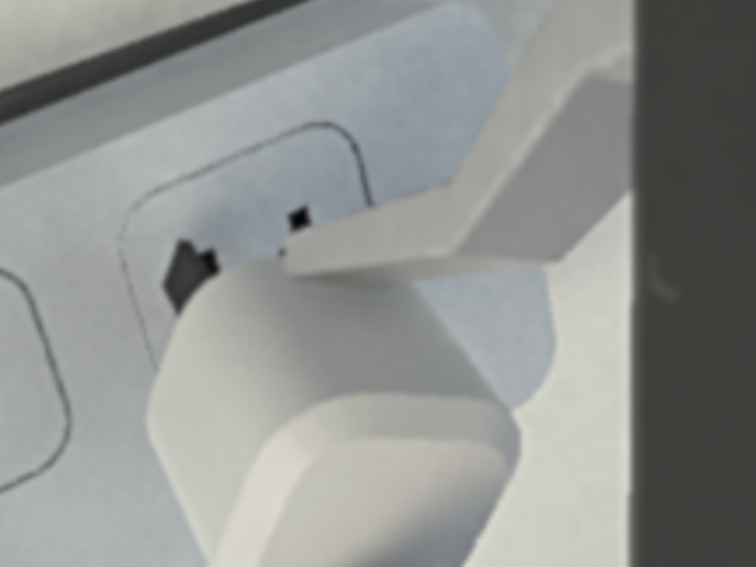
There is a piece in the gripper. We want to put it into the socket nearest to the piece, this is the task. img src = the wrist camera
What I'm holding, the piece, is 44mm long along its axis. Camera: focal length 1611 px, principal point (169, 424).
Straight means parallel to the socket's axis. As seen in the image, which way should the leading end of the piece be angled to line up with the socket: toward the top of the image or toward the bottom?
bottom

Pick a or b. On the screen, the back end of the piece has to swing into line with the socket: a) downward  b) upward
b

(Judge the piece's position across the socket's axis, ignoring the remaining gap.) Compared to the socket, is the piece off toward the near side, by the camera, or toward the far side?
Toward the near side, 6 mm.

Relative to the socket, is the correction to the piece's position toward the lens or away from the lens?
Away from the lens

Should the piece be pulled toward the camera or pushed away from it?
pushed

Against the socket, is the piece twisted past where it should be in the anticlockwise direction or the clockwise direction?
clockwise

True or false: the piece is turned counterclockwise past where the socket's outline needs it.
False
